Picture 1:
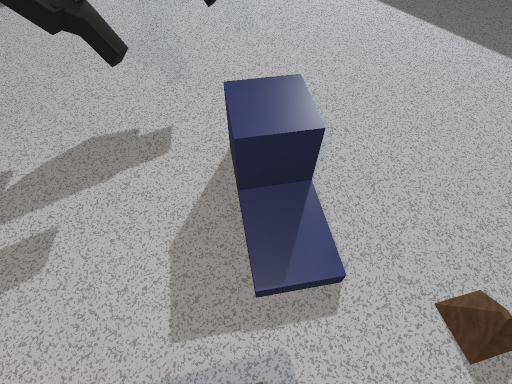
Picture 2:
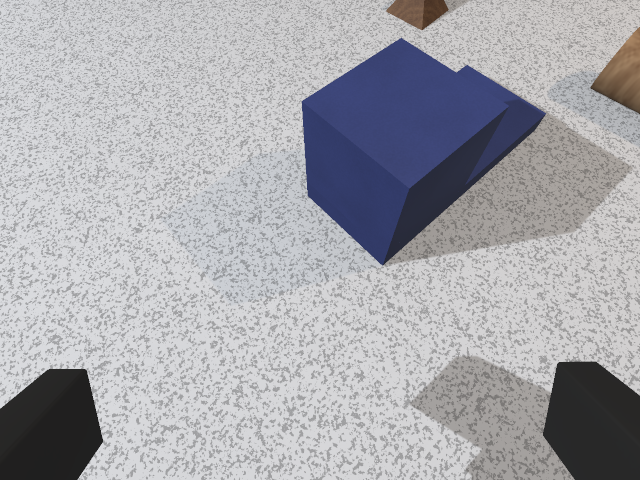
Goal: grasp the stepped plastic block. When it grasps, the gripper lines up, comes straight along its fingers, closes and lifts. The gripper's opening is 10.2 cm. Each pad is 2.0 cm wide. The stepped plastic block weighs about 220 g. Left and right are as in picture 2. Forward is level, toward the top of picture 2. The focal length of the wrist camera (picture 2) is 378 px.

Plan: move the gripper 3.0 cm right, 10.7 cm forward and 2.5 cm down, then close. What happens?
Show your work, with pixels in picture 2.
Open fingertips: (272, 127) and (518, 124)
Their height above the table: 4.8 cm
Way in: clear.
The fingers overlap it by 3.1 cm from their tips.
Width at the pads: 7.6 cm
Once gripped, the pads press on it head-on.
Weight: about 220 g
Center of mass: (408, 150)
The pads can hold that.
Answer: It's held firmly, and lifts cleanly.
